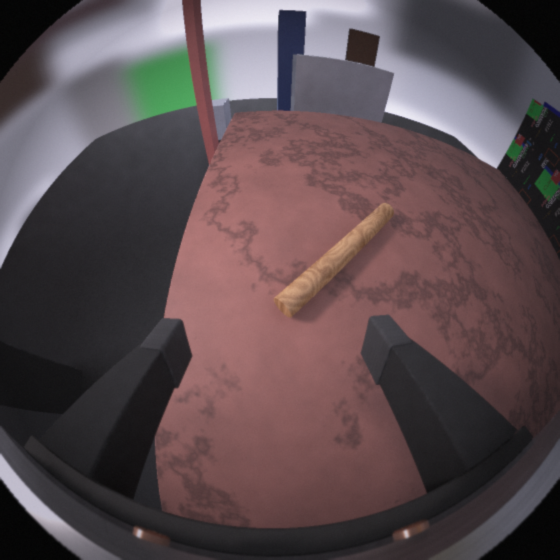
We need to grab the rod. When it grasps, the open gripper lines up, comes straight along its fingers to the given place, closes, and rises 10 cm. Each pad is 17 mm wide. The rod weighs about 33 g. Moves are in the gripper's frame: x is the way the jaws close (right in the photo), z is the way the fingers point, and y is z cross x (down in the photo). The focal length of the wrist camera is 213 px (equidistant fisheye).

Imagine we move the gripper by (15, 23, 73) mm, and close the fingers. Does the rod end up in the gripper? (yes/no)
no

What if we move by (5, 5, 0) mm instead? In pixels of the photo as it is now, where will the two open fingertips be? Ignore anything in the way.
(202, 348) and (372, 344)

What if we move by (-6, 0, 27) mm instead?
(196, 307) and (334, 305)

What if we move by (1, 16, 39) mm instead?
(217, 321) and (337, 320)
